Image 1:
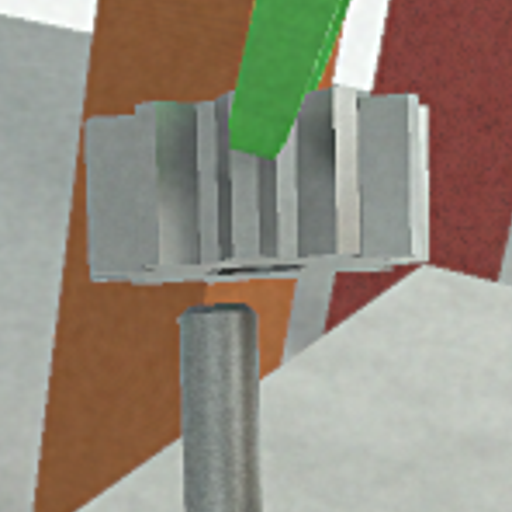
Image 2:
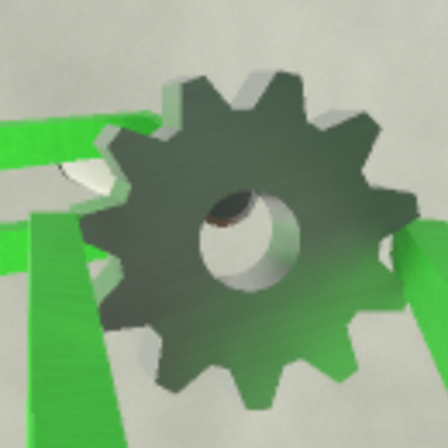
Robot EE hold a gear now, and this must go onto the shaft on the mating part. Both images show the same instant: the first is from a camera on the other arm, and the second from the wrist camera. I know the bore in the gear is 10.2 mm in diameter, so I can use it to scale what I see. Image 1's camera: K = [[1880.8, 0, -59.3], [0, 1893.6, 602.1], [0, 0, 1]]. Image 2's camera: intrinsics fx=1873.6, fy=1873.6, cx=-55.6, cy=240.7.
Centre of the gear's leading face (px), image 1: (255, 269)
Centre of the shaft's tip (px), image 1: (217, 306)
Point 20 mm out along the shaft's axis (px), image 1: (212, 107)
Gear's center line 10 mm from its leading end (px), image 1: (253, 169)
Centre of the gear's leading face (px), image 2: (225, 229)
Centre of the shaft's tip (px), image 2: (224, 191)
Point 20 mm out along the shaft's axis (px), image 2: (262, 202)
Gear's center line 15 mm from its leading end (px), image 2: (249, 240)
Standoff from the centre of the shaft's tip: 3 mm
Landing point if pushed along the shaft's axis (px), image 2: (219, 226)
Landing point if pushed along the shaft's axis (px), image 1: (256, 303)
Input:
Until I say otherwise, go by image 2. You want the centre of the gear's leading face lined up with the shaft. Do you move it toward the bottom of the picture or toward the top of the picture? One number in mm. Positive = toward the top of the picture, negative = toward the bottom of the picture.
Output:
4
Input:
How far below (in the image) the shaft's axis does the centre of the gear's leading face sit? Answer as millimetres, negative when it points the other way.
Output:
4
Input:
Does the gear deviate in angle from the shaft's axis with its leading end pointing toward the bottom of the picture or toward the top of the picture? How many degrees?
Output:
0°
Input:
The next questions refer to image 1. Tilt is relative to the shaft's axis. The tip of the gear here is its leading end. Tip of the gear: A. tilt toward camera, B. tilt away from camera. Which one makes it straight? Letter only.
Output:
A
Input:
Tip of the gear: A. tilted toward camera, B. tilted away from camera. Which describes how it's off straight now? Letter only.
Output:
B
